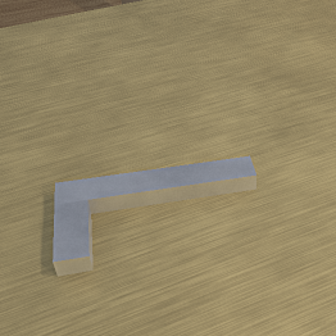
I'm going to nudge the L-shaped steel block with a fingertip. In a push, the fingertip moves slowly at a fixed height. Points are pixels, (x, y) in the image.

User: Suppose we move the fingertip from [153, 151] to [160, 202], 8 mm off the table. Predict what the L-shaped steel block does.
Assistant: It slides, and turns clockwise by about 25° (seen from above).
